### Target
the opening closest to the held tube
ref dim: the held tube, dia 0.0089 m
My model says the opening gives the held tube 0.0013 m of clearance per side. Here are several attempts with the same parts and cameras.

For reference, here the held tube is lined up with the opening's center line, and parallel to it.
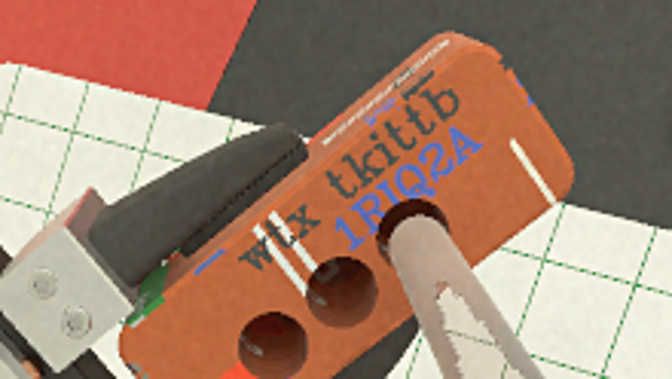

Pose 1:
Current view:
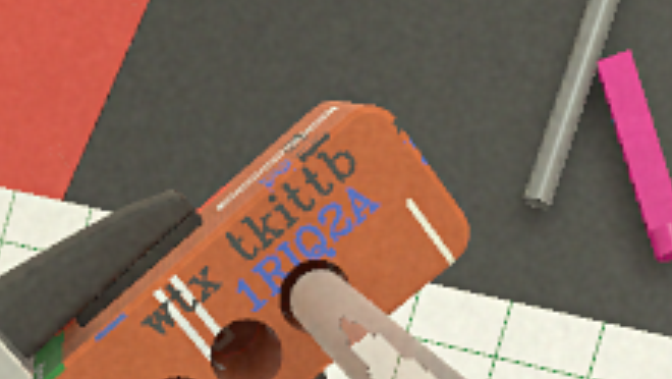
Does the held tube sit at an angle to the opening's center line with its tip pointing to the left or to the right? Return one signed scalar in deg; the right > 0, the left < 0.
0
